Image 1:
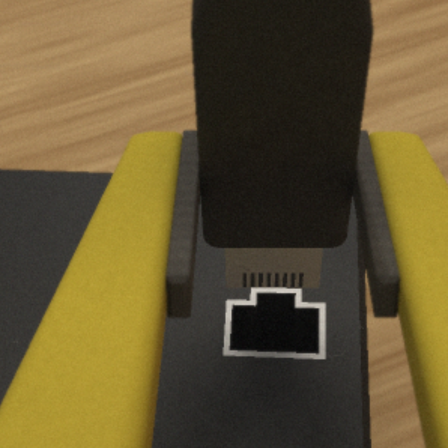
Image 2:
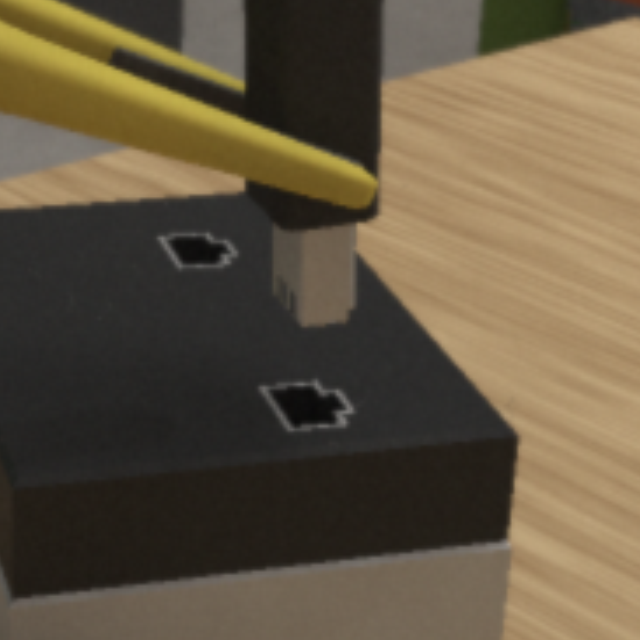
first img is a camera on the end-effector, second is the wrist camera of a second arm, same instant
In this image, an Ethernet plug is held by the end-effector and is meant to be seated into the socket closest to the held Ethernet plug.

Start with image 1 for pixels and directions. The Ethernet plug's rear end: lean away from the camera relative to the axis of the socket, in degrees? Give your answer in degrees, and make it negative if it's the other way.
-3
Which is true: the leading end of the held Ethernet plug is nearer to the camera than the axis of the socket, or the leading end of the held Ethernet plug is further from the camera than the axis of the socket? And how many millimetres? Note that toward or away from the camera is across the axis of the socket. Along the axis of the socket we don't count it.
0 mm
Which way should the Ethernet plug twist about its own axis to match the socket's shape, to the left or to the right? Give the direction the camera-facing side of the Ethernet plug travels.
Left
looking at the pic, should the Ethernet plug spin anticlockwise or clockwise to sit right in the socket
clockwise
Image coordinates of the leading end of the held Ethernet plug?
[272, 266]
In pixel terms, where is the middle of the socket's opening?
[275, 329]
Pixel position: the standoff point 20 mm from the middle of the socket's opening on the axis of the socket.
[278, 244]
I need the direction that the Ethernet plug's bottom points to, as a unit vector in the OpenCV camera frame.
[0.00, 0.63, 0.78]
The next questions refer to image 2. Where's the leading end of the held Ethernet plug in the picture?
[310, 307]
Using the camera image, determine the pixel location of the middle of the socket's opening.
[303, 405]
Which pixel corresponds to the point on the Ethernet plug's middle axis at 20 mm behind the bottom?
[311, 171]
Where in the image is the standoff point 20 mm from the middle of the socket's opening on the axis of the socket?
[310, 274]
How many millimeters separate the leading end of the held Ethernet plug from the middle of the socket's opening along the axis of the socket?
15 mm
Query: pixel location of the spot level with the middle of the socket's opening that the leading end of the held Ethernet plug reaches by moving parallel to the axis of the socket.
[304, 403]
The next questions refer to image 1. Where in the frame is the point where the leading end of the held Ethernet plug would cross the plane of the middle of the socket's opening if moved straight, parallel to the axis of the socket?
[270, 326]
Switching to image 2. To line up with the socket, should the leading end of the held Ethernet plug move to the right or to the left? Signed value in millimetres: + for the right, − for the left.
0
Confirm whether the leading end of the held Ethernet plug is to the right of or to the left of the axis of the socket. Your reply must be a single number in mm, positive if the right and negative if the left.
0
